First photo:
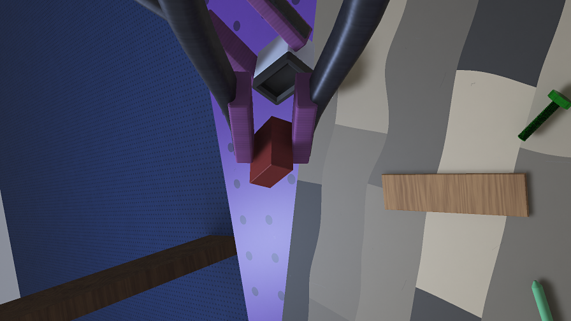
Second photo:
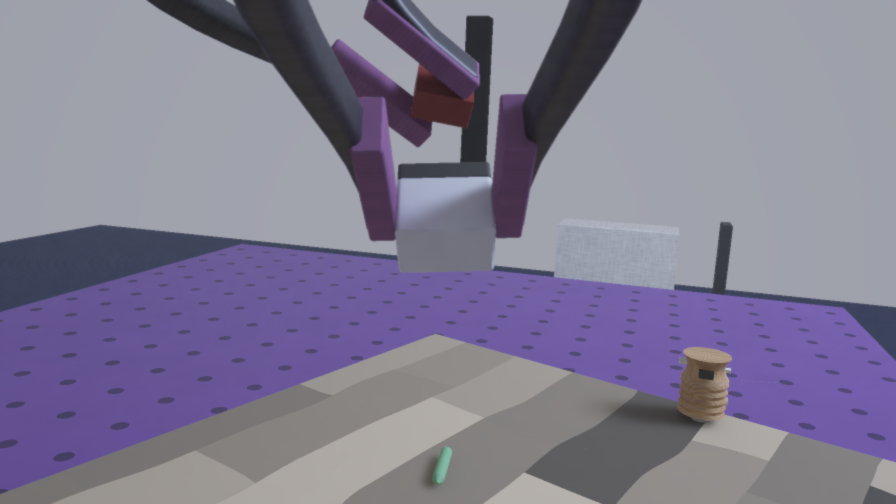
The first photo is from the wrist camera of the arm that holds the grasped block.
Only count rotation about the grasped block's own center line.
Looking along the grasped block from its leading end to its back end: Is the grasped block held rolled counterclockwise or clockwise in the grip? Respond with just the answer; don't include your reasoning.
counterclockwise
